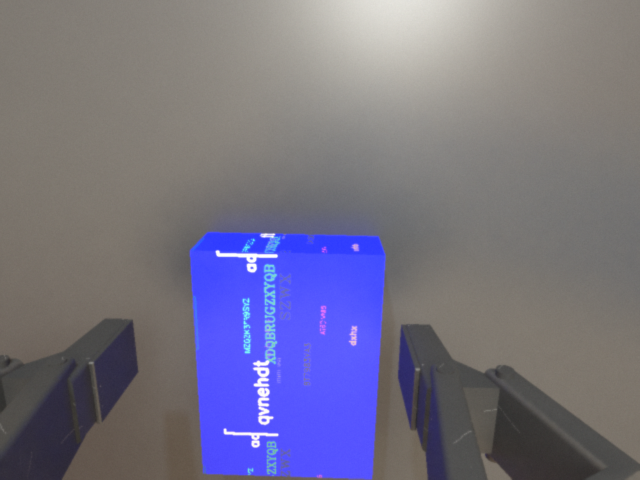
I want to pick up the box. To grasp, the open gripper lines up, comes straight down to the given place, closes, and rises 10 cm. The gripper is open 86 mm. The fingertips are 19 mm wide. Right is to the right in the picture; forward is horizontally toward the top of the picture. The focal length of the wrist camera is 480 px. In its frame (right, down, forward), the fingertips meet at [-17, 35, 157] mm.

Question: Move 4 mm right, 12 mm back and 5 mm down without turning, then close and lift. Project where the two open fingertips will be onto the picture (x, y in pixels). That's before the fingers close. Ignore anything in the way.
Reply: [157, 370] and [407, 375]

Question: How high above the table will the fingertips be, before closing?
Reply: 31 mm

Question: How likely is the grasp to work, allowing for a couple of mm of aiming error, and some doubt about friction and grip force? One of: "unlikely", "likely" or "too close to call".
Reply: unlikely

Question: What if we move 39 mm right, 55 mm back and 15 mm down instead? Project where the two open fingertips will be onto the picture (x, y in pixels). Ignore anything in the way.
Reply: [265, 454] and [488, 460]

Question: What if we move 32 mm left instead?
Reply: [41, 344] and [302, 349]

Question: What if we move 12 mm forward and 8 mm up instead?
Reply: [121, 325] and [404, 330]
